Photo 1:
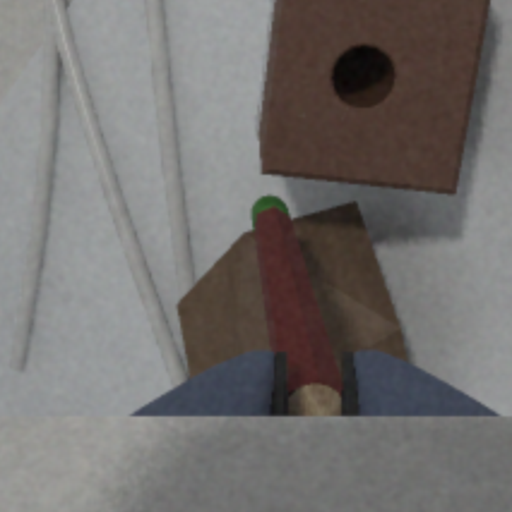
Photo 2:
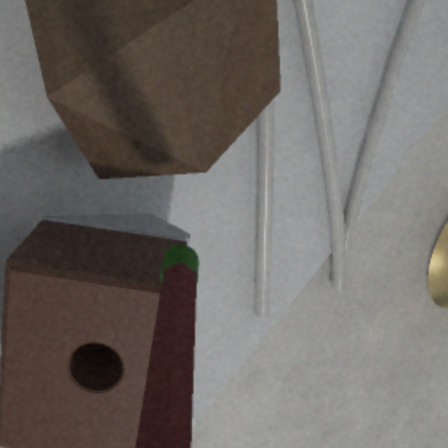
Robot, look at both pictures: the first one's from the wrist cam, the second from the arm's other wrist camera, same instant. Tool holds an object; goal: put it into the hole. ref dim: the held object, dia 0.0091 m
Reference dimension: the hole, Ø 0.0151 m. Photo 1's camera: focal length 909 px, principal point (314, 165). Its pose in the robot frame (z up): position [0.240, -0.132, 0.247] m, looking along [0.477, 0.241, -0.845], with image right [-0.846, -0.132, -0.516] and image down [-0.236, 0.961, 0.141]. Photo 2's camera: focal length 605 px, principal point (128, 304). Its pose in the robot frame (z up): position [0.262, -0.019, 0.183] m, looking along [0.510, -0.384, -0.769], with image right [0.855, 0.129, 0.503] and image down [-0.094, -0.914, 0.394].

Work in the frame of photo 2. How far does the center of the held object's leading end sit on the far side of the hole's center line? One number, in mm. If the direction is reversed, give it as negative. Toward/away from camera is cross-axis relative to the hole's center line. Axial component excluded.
-36
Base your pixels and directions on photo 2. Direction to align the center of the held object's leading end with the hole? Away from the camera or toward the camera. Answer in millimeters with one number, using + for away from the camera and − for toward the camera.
36
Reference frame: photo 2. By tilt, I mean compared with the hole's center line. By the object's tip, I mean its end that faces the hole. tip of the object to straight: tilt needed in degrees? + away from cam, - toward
+4°
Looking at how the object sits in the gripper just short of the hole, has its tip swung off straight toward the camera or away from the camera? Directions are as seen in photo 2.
Its tip has swung 4° toward the camera.
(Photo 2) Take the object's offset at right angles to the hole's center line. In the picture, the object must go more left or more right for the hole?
More left
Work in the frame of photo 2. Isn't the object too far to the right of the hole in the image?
Yes
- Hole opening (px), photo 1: (363, 77)
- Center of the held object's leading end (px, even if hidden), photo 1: (269, 212)
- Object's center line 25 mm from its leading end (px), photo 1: (275, 238)
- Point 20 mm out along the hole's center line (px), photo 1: (375, 92)
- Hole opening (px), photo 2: (95, 368)
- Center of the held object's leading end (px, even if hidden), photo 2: (181, 259)
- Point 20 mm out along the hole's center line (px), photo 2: (84, 406)
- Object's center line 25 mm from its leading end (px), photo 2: (176, 303)
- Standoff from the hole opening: 1 mm
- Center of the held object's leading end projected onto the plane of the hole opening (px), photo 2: (181, 258)
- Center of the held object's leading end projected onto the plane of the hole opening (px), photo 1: (269, 210)
